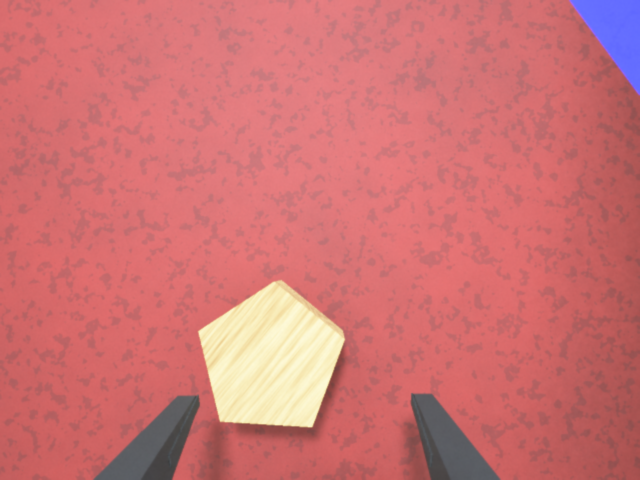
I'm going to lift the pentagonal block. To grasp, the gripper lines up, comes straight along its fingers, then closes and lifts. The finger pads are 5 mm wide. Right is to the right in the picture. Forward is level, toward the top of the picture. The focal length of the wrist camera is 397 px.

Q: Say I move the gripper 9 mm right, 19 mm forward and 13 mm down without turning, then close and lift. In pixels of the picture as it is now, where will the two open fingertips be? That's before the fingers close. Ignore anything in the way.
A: (231, 343) and (424, 341)

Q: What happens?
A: A finger hits the pentagonal block on the way in.
